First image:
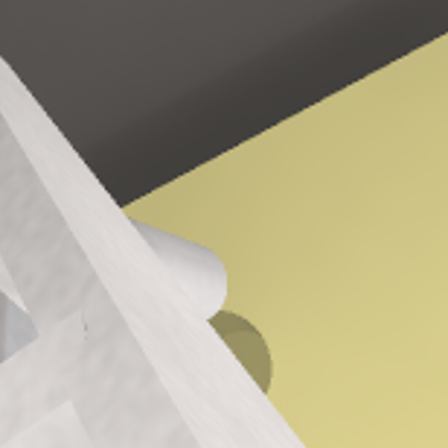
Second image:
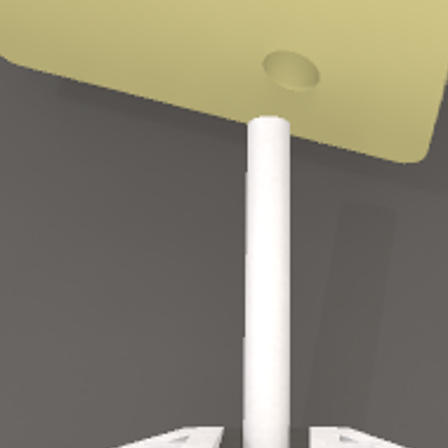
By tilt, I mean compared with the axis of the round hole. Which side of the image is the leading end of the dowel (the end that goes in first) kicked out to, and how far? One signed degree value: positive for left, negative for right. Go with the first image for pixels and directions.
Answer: -18°
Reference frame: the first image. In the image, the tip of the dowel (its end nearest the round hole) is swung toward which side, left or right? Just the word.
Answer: right
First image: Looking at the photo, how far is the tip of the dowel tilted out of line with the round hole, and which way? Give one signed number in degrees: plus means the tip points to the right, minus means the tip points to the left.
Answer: 18°
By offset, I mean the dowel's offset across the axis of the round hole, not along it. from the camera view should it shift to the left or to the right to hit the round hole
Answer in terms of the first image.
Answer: to the right
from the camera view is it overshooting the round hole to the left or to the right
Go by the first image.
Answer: to the left
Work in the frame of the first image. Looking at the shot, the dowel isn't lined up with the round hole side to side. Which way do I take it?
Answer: Right
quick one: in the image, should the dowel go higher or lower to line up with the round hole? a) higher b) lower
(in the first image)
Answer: b
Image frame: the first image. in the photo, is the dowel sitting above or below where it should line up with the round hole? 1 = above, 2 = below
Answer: 1
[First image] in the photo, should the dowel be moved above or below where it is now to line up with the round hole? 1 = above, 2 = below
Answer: 2
